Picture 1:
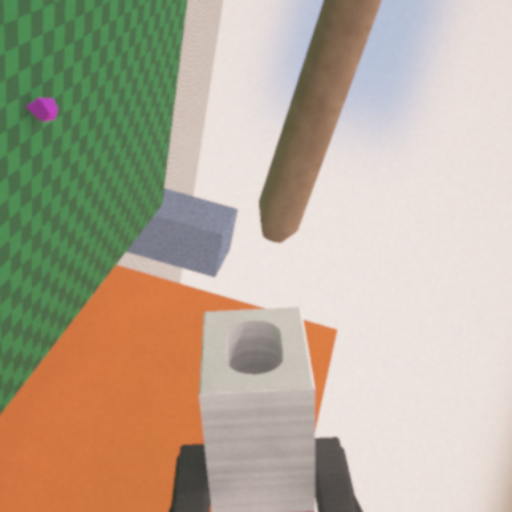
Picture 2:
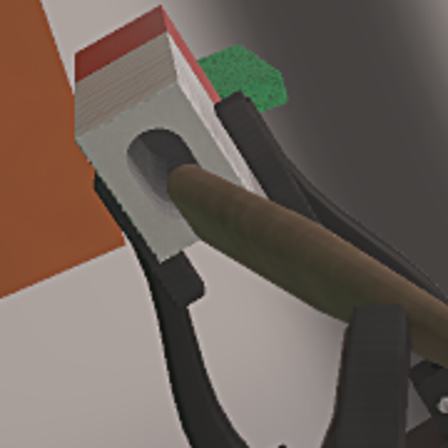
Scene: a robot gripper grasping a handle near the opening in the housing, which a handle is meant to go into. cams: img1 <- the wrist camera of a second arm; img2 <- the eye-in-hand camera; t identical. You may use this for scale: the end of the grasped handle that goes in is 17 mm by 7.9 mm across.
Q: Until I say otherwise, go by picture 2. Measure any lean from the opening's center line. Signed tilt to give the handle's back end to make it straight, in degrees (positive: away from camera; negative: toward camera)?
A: +7.8°
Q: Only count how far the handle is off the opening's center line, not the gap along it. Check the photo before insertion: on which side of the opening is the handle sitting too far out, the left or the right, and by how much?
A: The right, 3.5 mm
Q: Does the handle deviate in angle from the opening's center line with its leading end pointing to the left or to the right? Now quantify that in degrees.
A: 18.0 deg left
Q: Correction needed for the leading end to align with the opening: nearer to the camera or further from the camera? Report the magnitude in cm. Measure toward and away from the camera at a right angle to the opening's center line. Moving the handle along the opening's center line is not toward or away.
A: 0.50 cm further
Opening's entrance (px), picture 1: (254, 345)
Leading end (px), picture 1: (272, 232)
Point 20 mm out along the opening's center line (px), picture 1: (249, 267)
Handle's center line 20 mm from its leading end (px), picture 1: (303, 141)
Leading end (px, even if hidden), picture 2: (192, 199)
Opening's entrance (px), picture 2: (169, 174)
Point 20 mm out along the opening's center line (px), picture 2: (176, 214)
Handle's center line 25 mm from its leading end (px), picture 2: (246, 228)
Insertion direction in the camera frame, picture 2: [-0.26, -0.33, 0.91]
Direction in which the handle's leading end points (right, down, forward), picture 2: [-0.53, -0.13, 0.84]
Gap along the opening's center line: 2.62 cm
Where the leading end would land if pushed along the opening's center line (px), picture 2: (182, 149)
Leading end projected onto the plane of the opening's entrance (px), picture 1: (275, 336)
